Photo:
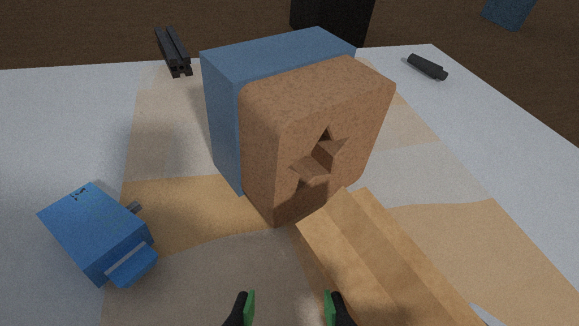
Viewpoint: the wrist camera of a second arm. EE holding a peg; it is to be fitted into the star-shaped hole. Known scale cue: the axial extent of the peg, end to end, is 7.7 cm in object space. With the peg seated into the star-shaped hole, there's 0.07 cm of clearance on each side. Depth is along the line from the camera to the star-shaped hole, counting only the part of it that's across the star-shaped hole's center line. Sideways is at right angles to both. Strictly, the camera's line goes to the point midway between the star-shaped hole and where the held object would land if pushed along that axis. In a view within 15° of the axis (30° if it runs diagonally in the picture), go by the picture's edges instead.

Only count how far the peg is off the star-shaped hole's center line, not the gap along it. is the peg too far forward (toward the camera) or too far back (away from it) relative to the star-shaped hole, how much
too far forward, 9 mm
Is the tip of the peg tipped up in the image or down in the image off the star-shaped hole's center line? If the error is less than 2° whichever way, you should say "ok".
up
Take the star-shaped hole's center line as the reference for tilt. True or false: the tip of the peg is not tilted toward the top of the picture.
False
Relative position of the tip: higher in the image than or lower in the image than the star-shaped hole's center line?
lower
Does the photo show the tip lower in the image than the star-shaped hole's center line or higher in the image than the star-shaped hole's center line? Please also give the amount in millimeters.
15 mm lower
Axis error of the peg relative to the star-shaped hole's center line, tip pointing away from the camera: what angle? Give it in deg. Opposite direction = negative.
-5
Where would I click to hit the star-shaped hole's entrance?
(319, 161)
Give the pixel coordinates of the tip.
(328, 211)
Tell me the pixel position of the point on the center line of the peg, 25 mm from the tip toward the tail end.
(362, 255)
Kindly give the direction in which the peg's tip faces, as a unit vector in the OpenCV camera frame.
[-0.54, -0.72, 0.45]
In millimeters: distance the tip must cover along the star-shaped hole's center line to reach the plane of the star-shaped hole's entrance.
27 mm
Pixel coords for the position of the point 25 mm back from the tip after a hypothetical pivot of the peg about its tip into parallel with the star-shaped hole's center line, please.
(367, 250)
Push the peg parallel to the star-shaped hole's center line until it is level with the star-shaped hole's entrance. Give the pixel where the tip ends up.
(294, 175)
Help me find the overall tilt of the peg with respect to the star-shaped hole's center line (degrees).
8
